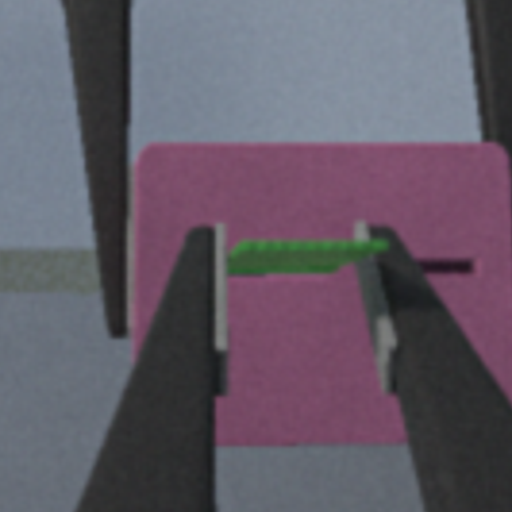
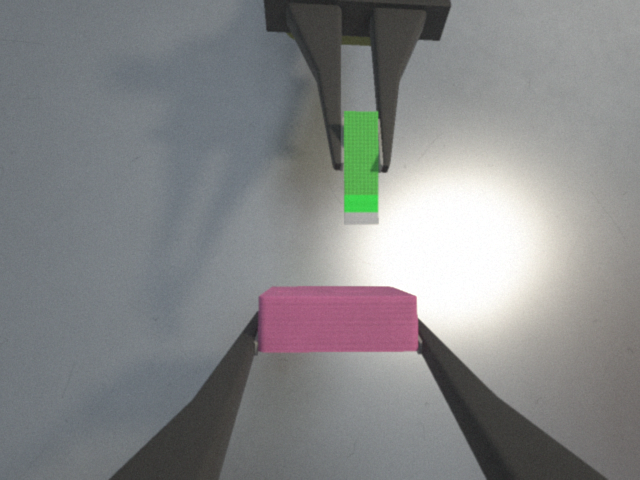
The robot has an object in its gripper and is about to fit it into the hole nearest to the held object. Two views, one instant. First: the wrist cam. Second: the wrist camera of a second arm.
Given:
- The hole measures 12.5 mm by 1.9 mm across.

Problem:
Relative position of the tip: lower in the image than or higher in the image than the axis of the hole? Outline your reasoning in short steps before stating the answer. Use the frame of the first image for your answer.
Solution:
Tip at [270, 270], hole at [276, 268]
Gap along the axis ≈ 22.7 mm
Pushed straight in, it lands at [254, 274]
Its miss has a component of 6.1 px down in the image
Scale that way ≈ 8.27 px/mm
Offset = 6.1 / 8.27 = 0.7 mm
Answer: lower
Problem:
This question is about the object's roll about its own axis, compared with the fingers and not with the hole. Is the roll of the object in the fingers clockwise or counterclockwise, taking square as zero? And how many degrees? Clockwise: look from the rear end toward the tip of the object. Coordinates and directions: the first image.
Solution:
0°
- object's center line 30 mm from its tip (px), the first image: [302, 252]
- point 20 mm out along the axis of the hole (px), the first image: [293, 264]
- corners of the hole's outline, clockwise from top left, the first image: [225, 261], [326, 260], [326, 275], [225, 276]
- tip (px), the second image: [361, 224]
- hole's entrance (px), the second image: [354, 291]
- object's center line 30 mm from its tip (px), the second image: [361, 137]
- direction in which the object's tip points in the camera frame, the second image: [0.00, 1.00, -0.02]
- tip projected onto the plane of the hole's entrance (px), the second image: [361, 291]
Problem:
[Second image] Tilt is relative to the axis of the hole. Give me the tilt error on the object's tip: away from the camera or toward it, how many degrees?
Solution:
Away from the camera, 2°
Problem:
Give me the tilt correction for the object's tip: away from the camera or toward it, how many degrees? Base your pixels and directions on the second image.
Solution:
Toward the camera, 2°
